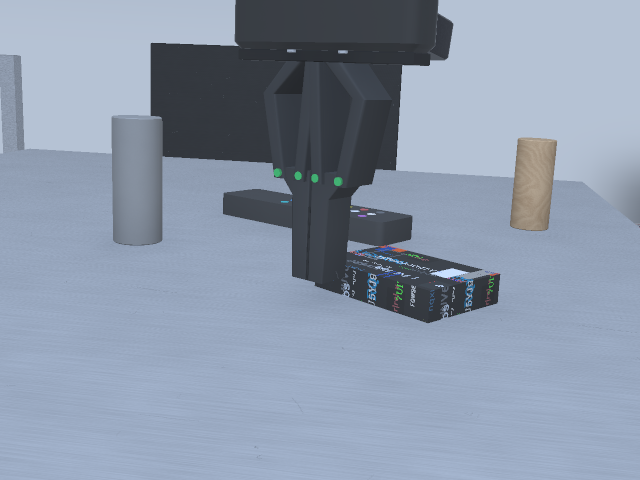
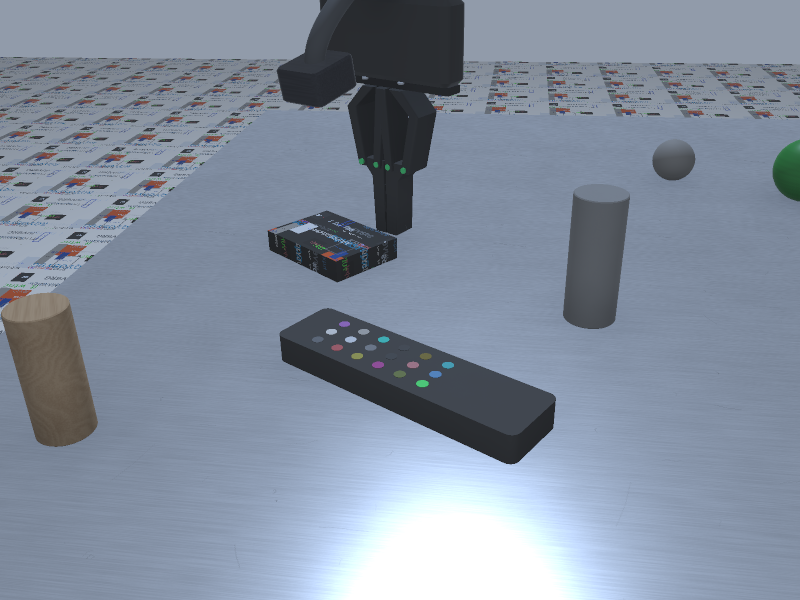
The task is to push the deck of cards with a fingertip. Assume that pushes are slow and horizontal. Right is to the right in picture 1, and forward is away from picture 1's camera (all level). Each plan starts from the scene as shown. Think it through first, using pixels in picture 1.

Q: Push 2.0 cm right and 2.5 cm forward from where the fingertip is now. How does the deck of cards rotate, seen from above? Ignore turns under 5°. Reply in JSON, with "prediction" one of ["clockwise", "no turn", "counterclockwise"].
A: Center of mass: (405, 280)
Path: (318, 276) to (353, 267)
Looking along the push, its line passes 2.8 cm left of the center of mass.
Pushing on the left turns it clockwise.
Answer: {"prediction": "clockwise"}

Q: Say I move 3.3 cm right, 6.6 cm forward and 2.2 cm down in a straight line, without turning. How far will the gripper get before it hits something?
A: Path of the gripper's tip: (318, 276) to (369, 285)
Height above the table: 1.3 cm to -0.8 cm
After 0.7 cm, a finger hits the deck of cards at (350, 267).
Answer: About 0.7 cm

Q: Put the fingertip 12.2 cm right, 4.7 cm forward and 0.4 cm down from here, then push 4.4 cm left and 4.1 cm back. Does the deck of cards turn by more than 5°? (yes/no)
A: Center of mass: (405, 280)
Path: (516, 271) to (455, 286)
Looking along the push, its line passes 2.8 cm left of the center of mass.
Pushing on the left turns it clockwise.
Answer: yes

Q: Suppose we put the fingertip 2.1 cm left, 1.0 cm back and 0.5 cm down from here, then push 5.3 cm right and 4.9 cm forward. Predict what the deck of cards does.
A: Center of mass: (405, 280)
Path: (280, 287) to (371, 269)
Looking along the push, its line passes 2.8 cm left of the center of mass.
Pushing on the left turns it clockwise.
Answer: It slides, and turns clockwise by about 35° (seen from above).

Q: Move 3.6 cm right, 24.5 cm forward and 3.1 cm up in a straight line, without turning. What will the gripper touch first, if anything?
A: Path of the gripper's tip: (318, 276) to (362, 170)
Height above the table: 1.3 cm to 4.4 cm
After 0.9 cm, a finger hits the deck of cards at (346, 266).
Answer: The deck of cards

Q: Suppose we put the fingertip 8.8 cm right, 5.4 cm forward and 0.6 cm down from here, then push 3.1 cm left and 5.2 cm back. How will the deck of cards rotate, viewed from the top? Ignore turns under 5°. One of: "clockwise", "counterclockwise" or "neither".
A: Center of mass: (405, 280)
Path: (458, 268) to (419, 289)
Looking along the push, its line passes 1.4 cm left of the center of mass.
Pushing on the left turns it clockwise.
Answer: clockwise
